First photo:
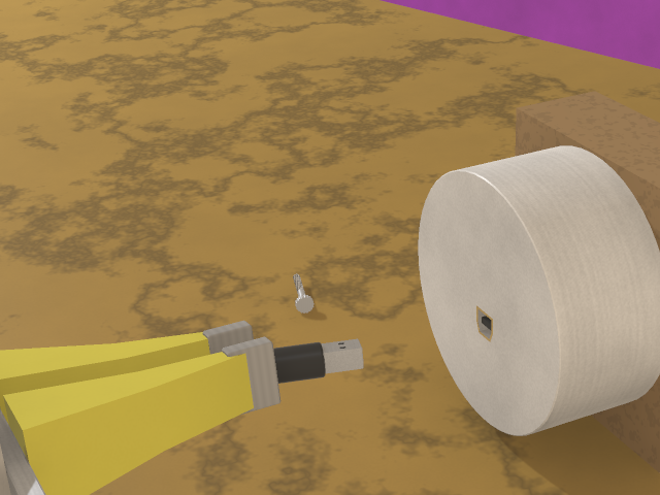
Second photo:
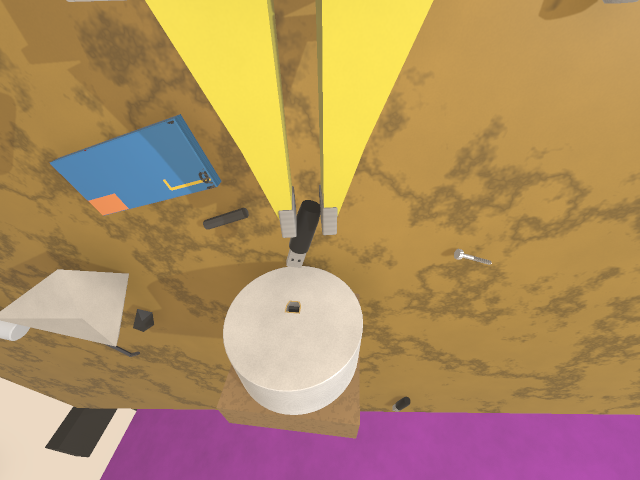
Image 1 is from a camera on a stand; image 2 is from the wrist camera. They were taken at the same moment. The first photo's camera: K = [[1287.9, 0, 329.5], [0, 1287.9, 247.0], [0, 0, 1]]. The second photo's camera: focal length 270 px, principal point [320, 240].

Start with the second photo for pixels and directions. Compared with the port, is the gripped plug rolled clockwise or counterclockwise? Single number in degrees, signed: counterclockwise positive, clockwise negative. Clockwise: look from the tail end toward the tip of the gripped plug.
10

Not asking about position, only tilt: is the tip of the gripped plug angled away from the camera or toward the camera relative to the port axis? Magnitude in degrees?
away, 3°

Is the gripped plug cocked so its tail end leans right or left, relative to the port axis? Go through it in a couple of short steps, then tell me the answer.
Tip at [293, 262]
30 mm back along its center line: [307, 220]
If it were straight, that would be at [288, 218]
The difference has a component of 18.6 px right
At about 2.14 px/mm, that's 18.6 / 2.14 = 8.7 mm
Its tail end leans asin(8.7 / 30) = 17° that way, so its tip points left
Answer: right
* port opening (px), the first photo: [484, 324]
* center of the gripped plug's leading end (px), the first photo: [361, 354]
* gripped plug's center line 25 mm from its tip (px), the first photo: [280, 365]
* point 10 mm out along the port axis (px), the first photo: [457, 332]
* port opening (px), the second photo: [293, 306]
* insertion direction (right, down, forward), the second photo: [0.02, 0.74, 0.67]
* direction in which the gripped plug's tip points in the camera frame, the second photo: [-0.27, 0.71, 0.65]
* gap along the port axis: 41.7 mm
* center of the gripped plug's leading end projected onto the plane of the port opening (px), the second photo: [299, 306]
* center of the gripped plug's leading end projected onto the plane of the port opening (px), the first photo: [478, 321]
